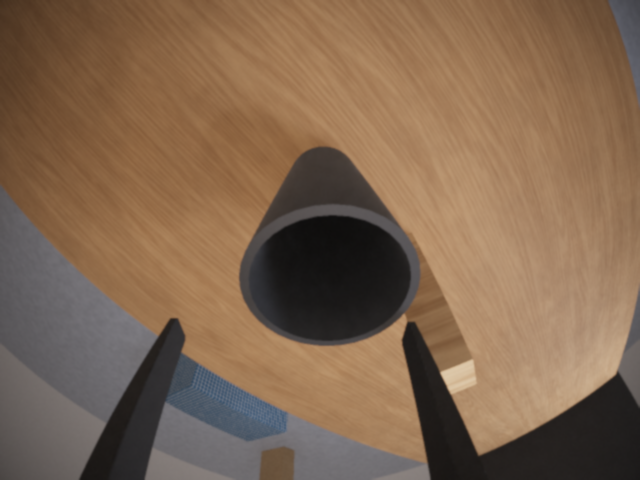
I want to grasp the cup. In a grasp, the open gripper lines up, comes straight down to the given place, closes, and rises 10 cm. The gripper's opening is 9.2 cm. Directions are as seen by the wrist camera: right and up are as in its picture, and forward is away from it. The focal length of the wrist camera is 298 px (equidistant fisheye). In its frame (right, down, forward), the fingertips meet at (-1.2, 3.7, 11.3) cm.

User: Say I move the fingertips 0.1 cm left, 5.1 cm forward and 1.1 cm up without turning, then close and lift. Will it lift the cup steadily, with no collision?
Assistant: No

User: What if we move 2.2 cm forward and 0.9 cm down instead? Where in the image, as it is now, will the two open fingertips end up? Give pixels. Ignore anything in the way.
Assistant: (202, 332) and (391, 334)

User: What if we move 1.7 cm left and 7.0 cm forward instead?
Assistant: (205, 296) and (348, 298)

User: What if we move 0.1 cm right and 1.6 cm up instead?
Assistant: (181, 289) and (408, 291)
